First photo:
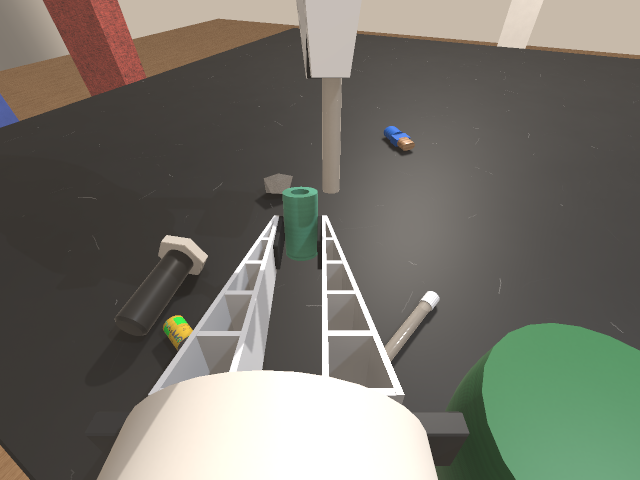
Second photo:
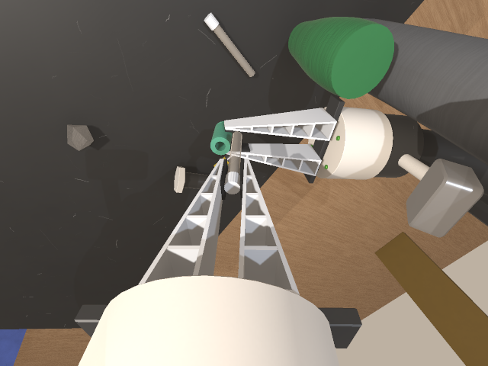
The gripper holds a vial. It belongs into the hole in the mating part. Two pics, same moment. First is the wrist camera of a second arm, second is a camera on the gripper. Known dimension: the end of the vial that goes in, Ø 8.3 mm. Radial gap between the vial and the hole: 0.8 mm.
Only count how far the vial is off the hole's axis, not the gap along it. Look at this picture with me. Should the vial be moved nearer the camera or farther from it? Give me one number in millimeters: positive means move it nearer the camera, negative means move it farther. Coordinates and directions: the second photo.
-16.7 mm

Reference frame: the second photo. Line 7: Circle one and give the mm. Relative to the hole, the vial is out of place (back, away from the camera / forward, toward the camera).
Forward, toward the camera, 16.7 mm

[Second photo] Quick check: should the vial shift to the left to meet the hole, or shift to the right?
It should shift to the left.

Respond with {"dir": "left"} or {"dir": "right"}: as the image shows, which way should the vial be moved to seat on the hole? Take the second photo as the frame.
{"dir": "left"}
